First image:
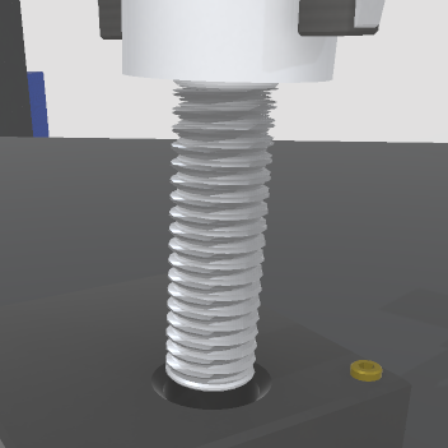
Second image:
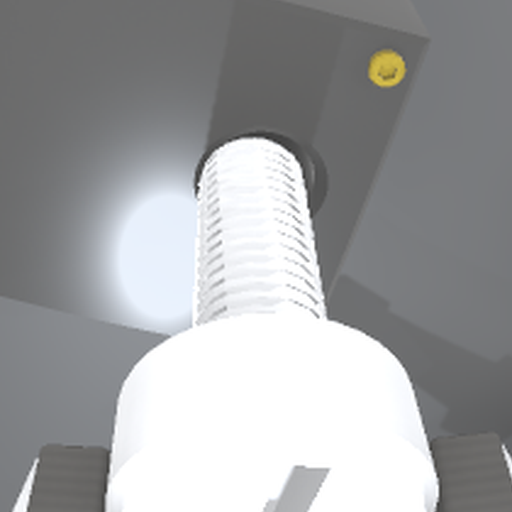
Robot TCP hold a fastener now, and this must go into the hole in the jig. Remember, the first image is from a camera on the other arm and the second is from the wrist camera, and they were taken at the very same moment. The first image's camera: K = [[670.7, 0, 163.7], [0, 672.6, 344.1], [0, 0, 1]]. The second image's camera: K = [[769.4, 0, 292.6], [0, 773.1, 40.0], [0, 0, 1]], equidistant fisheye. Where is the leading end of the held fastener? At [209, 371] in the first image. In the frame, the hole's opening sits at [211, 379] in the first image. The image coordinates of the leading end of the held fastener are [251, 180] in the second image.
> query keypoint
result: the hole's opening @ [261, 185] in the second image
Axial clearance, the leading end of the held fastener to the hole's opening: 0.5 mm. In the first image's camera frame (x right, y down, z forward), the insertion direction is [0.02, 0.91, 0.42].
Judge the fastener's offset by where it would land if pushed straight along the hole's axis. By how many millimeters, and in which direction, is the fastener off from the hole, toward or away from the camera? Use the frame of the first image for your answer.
1.9 mm away from the camera

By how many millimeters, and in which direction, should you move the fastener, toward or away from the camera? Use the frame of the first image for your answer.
1.9 mm toward the camera

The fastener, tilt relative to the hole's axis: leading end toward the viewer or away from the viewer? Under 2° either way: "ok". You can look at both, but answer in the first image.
ok

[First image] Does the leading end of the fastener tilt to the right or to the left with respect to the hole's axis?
left
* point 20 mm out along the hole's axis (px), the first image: [212, 268]
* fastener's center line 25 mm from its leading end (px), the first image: [217, 232]
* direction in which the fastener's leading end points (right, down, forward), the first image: [-0.02, 0.91, 0.42]
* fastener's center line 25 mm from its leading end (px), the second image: [257, 282]
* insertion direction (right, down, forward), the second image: [-0.05, -0.39, 0.92]
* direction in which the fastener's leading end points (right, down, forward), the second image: [-0.08, -0.36, 0.93]
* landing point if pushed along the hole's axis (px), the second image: [251, 178]
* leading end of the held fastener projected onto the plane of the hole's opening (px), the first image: [209, 374]
